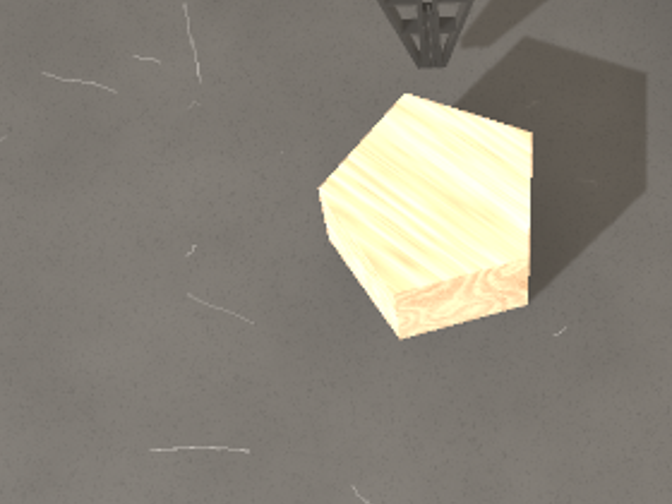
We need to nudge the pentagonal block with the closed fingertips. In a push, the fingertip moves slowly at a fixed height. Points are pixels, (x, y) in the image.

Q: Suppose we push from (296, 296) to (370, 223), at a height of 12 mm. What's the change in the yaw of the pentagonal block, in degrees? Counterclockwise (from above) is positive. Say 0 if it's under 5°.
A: -18
